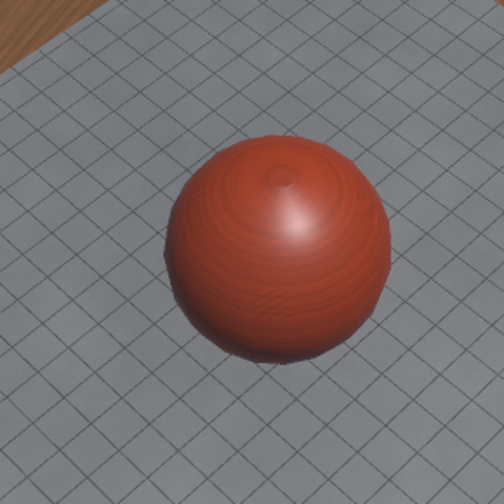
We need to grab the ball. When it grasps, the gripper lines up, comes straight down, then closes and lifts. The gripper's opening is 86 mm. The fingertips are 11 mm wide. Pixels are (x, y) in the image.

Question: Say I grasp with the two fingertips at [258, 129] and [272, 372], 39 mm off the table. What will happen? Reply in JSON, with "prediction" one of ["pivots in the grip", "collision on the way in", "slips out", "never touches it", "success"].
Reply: {"prediction": "success"}
